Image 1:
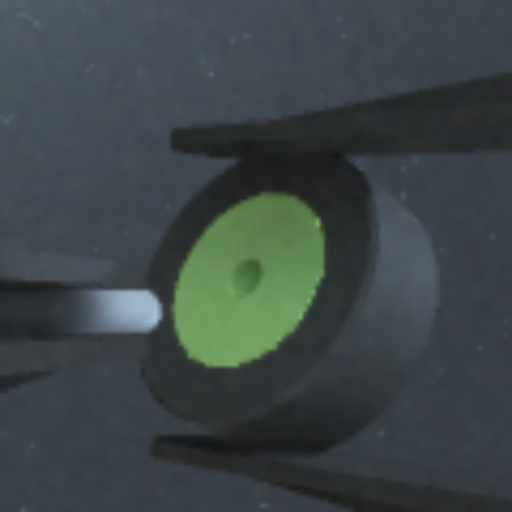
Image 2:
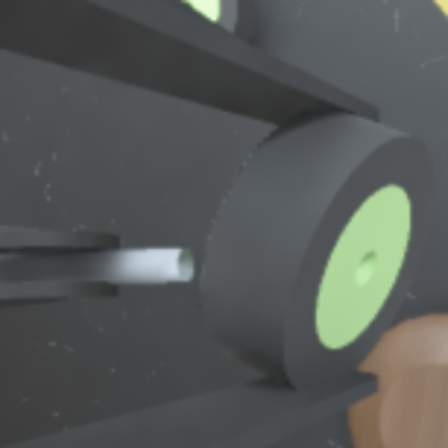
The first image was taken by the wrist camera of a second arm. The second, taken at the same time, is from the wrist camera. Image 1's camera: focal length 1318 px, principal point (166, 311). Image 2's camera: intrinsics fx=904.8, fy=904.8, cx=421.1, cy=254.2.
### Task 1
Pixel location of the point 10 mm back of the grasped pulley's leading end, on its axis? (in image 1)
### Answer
(290, 308)

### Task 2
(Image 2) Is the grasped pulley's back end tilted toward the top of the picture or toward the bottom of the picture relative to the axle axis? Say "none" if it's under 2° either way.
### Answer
down

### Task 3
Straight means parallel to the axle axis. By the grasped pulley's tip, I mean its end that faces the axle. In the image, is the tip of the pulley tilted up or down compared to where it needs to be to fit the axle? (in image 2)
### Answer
up

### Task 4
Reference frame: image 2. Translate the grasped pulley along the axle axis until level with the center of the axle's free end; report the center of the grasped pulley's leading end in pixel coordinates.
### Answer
(179, 236)

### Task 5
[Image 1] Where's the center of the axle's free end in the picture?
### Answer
(143, 311)

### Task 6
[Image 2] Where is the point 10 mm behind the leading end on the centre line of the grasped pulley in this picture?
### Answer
(340, 256)

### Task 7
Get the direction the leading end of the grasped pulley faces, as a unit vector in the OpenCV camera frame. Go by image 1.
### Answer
[-0.66, -0.40, -0.64]

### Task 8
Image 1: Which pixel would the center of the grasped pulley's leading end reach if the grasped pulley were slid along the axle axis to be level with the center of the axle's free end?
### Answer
(155, 275)

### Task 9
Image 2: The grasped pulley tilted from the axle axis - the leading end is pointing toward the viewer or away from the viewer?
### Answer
away

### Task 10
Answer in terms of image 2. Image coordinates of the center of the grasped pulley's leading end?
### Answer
(286, 232)

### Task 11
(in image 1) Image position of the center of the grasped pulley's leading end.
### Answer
(245, 278)

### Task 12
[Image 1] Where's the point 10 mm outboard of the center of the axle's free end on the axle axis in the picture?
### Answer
(194, 311)

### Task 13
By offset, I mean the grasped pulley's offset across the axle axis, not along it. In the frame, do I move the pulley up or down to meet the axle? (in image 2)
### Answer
down

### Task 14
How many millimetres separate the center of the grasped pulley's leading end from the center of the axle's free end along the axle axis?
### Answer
18.3 mm

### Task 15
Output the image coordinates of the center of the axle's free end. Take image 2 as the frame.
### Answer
(185, 264)

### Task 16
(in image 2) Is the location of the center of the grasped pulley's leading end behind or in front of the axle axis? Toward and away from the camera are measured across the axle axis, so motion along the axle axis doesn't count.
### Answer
in front

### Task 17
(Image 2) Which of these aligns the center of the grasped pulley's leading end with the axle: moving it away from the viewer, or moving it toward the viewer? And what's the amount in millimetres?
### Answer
away, 1.6 mm

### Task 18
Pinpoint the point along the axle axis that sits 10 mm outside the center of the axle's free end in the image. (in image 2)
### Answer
(242, 263)

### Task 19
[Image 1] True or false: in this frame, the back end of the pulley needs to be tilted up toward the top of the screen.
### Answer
True
